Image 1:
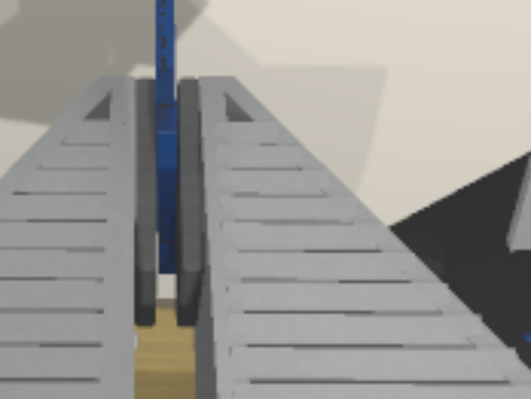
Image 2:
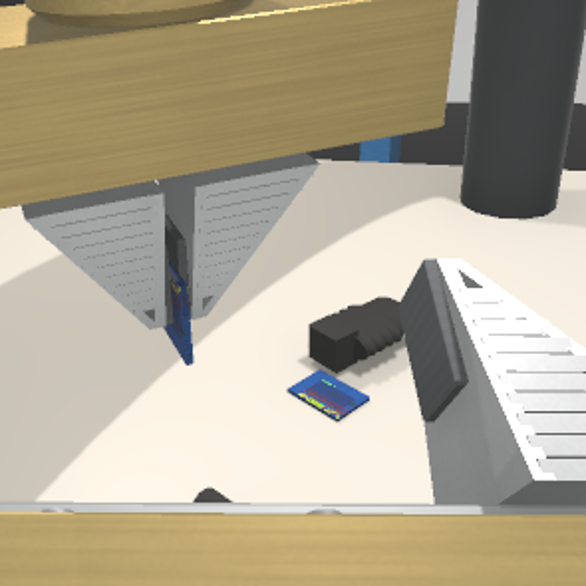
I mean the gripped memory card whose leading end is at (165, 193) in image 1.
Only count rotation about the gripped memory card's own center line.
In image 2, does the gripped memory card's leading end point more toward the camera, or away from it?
toward
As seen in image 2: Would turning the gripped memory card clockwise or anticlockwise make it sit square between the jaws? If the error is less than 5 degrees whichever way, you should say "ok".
ok
